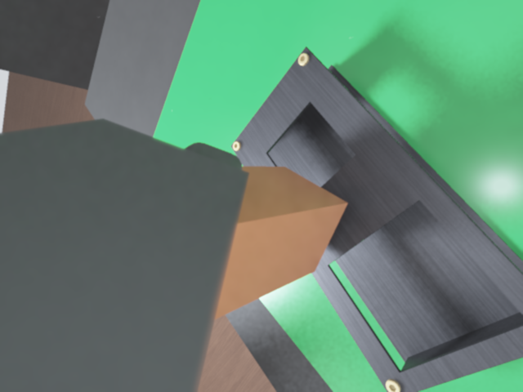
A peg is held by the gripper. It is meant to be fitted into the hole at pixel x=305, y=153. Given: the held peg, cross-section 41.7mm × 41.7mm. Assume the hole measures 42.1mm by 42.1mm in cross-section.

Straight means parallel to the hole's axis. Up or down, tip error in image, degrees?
Up 2.5°
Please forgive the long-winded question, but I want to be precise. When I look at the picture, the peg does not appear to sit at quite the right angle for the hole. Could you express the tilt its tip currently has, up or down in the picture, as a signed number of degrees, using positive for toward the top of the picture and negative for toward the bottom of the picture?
+2.5°
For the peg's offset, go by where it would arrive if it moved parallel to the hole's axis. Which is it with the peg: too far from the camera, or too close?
Too close to the camera, 4 mm.
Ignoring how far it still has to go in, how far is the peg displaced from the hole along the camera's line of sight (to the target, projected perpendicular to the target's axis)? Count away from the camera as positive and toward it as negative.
-4 mm
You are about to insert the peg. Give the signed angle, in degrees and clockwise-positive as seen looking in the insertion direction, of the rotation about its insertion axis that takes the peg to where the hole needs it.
+23.1°
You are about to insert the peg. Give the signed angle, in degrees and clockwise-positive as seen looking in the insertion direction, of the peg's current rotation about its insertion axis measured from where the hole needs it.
-23.1°
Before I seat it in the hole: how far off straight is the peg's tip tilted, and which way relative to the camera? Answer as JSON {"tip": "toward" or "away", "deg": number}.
{"tip": "toward", "deg": 2.8}
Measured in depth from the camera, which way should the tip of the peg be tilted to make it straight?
Away from the camera
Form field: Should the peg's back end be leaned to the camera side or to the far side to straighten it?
The back end should be leaned 2.8° to the camera side.
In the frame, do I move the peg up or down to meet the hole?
up
